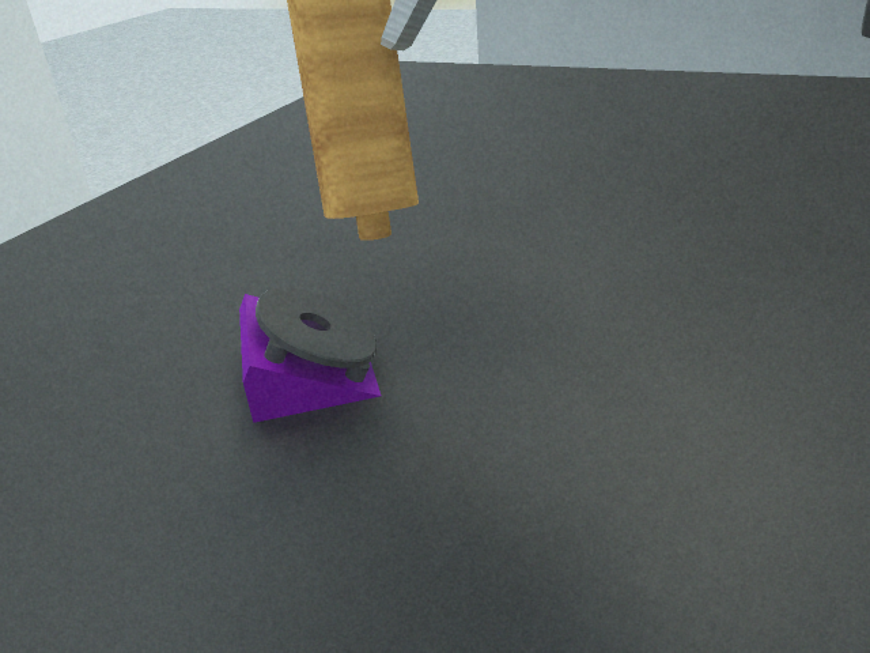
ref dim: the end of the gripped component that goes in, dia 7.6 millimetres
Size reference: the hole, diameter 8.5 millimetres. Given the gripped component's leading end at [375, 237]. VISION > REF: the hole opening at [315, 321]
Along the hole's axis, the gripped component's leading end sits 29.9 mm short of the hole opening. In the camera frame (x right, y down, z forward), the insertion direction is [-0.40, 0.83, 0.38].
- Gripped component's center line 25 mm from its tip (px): [358, 127]
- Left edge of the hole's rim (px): [300, 315]
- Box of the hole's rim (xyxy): [299, 312, 331, 330]
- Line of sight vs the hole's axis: 64°
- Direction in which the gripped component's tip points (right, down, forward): [0.13, 0.95, 0.27]
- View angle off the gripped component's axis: 81°
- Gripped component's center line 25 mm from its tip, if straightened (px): [417, 137]
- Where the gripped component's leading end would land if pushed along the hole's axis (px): [330, 342]

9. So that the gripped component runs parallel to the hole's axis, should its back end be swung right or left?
Right

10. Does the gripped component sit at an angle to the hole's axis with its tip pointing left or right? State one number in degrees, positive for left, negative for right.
-31

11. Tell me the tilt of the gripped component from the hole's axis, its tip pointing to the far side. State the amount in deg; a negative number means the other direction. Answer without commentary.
-9

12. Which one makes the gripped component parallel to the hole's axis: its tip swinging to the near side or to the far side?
Far side

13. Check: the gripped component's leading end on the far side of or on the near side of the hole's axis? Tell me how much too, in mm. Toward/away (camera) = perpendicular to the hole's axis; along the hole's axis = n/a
7.8 mm to the near side

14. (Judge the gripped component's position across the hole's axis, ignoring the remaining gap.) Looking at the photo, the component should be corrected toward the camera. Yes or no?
No
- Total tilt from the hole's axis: 32°
